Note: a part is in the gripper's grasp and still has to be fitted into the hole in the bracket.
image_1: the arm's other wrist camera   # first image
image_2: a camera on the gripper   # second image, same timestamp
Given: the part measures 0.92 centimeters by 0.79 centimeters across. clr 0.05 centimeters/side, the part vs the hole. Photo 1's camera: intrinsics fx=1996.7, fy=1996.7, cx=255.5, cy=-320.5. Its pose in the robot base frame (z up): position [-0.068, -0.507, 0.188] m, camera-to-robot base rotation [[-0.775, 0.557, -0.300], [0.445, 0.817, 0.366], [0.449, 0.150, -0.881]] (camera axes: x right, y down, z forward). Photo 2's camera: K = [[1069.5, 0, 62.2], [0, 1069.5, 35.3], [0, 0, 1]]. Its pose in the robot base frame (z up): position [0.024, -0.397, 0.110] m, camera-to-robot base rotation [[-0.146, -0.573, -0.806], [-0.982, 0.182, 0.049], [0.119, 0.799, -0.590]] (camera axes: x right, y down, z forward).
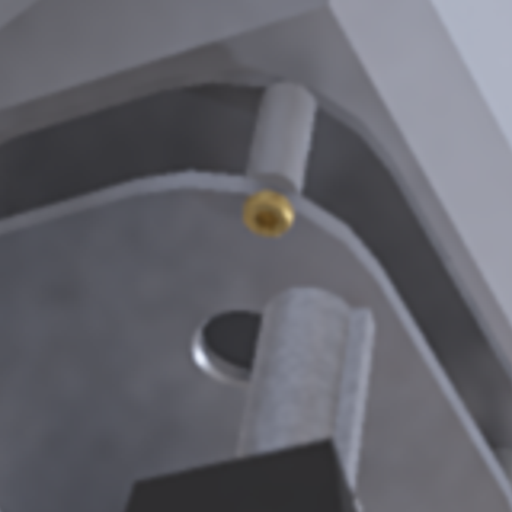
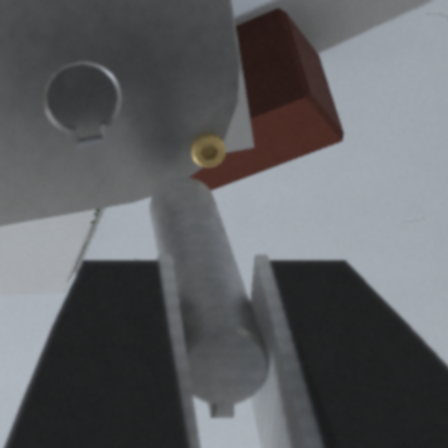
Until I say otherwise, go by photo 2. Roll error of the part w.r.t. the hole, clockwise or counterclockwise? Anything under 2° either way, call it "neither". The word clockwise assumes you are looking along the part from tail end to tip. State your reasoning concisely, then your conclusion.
Across its tip, its midline runs from (149, 206) to (215, 206)
Matched to the hole, that would run from (149, 212) to (214, 201)
So it's rolled about 11° clockwise
Answer: clockwise

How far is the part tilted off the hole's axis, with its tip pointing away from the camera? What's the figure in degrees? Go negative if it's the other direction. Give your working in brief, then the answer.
If it were straight, the part would be seen about 25° from end-on
It's seen about 24° from end-on
Its tail end leans 25 - 24 = 1° toward the camera, so its tip points away from the camera
Answer: 1

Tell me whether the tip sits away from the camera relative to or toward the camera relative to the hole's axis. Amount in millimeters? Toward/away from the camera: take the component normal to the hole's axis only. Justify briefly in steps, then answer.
Photo 2: tip at (182, 206), hole at (82, 99)
Photo 1: tip at (311, 319), hole at (246, 350)
Let g be the gap along the axis, d the offset away from photo 2's camera, and s the offset to the right in photo 2
s ≈ 9.8 mm
In photo 2 it looks 13.4 mm out along the axis: 0.32 g + 0.94 d - 0.11 s = 13.4
In photo 1 it looks -3.4 mm out along the axis: 0.73 g - 0.38 d - 0.57 s = -3.4
Solving: g = 9.4 mm, d = 12.2 mm
Answer: away, 12.2 mm
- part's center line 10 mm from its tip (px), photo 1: (295, 414)
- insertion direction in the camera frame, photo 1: [0.14, -0.47, 0.87]
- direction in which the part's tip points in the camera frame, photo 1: [0.15, -0.47, 0.87]
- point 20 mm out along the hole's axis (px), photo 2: (85, 159)
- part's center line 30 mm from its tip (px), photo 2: (217, 339)
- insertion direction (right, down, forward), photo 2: [0.00, -0.26, 0.97]
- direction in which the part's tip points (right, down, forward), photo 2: [0.00, -0.25, 0.97]
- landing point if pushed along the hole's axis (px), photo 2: (174, 176)
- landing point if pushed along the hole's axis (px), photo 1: (323, 240)

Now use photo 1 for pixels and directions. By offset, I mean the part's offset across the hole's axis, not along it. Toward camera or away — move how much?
14.8 mm away from the camera.

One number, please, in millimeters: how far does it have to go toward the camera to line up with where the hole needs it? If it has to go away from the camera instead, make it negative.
-14.8 mm
